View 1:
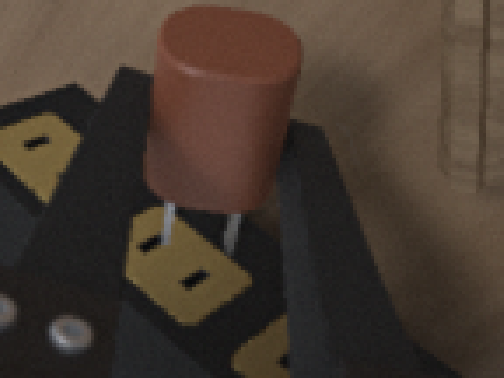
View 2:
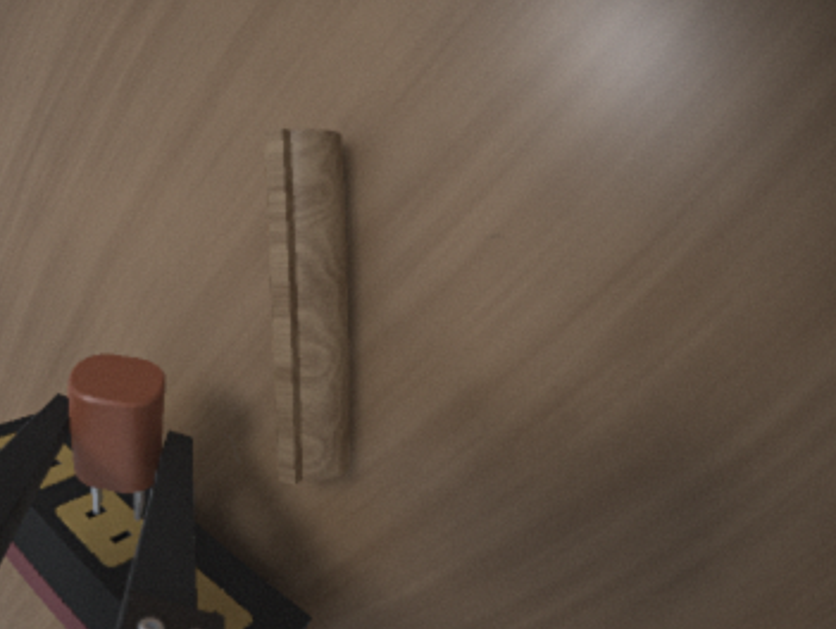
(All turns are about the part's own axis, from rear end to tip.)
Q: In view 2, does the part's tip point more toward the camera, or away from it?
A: Away
